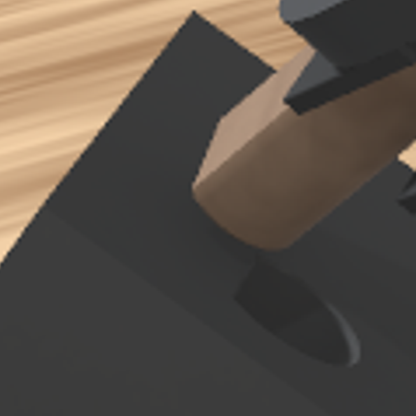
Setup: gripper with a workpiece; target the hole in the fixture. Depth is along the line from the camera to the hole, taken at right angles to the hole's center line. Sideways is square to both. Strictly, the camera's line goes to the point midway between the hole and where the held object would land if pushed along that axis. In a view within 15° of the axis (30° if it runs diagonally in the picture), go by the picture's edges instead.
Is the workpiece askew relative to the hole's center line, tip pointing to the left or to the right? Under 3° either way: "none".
left
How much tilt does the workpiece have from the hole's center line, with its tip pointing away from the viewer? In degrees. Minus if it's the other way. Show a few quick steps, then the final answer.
If it were straight, the workpiece would be seen about 70° from end-on
It's seen about 58° from end-on
Its rear end leans 70 - 58 = 12° toward the viewer, so its tip points away from the viewer
Final answer: 12
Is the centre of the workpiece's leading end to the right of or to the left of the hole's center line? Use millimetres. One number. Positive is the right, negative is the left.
-7.4
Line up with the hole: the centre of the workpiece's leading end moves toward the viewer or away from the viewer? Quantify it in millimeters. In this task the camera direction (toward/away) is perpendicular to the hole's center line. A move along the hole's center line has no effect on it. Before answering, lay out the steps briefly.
Tip at [234, 187], hole at [287, 306]
Gap along the axis ≈ 2.7 mm
Pushed straight in, it lands at [211, 219]
Its miss has a component of 23.7 px away from the viewer
Scale that way ≈ 5.31 px/mm
Offset = 23.7 / 5.31 = 4.5 mm
Final answer: toward, 4.5 mm
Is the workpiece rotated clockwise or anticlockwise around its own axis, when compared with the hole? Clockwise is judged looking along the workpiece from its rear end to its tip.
anticlockwise
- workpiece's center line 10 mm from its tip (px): [333, 103]
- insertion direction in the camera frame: [-0.53, 0.78, 0.33]
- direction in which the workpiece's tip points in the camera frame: [-0.60, 0.58, 0.55]
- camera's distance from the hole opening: 25.7 cm
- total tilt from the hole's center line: 17°
